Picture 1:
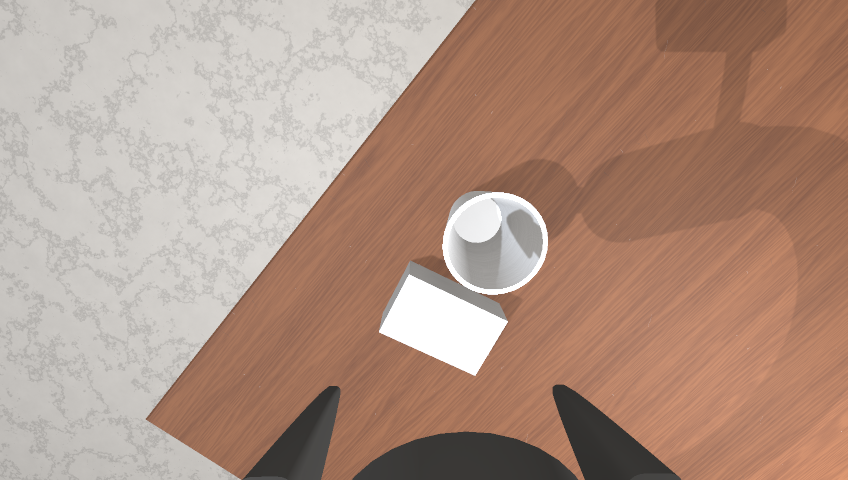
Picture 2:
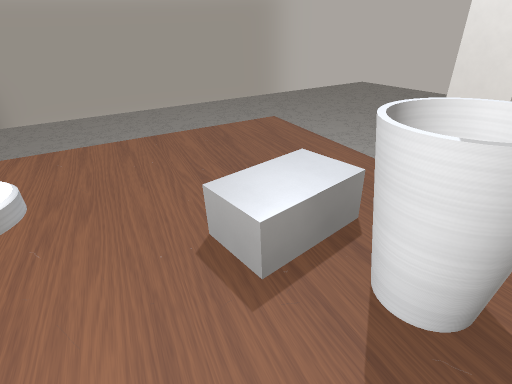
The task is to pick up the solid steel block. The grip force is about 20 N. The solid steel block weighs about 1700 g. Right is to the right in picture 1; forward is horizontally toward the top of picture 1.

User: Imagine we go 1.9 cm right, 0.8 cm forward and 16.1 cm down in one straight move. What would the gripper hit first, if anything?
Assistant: The cup
